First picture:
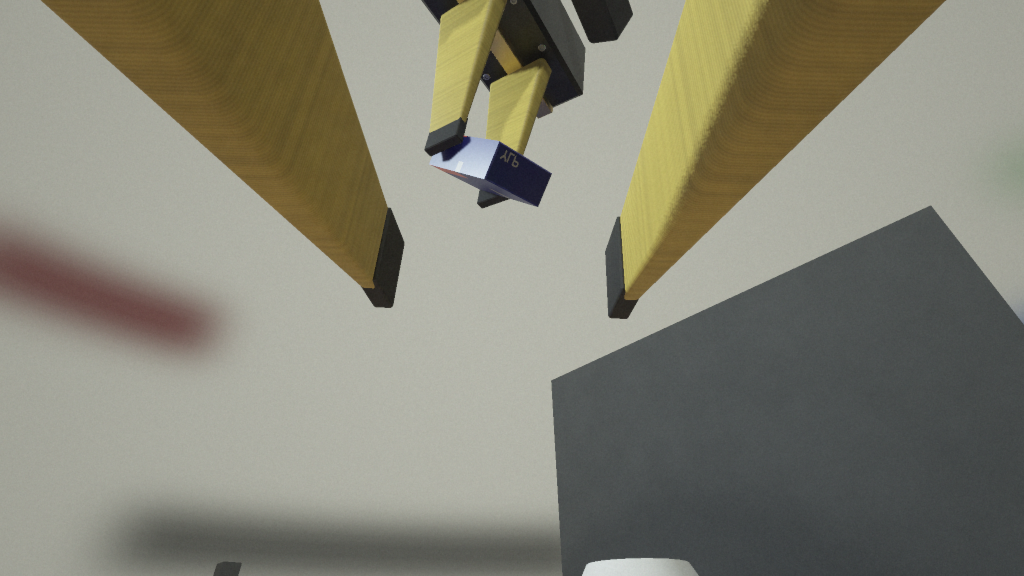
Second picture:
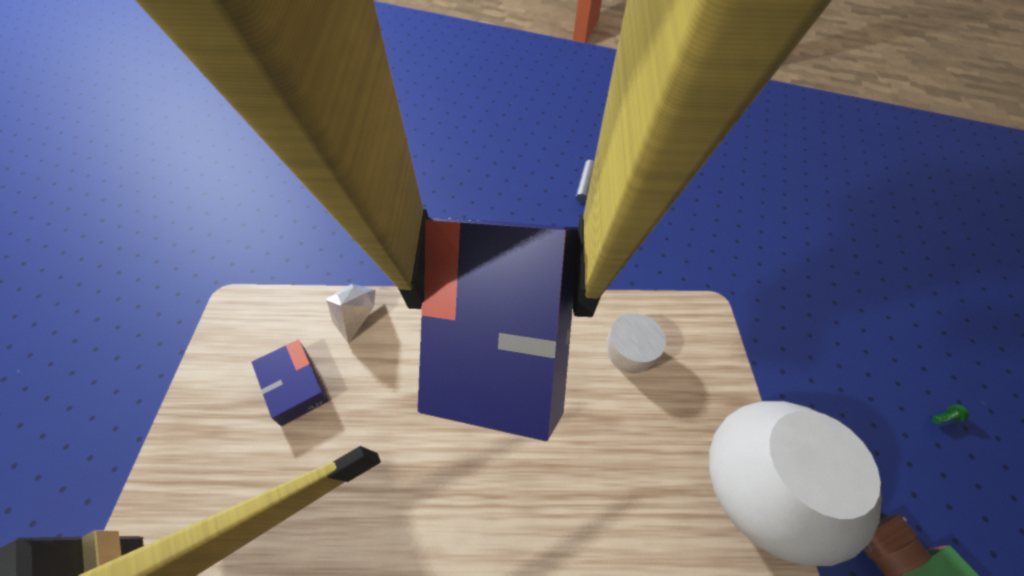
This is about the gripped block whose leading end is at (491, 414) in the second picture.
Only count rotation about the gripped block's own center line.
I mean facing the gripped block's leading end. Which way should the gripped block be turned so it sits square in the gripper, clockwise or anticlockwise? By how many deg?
Clockwise, 16.9°
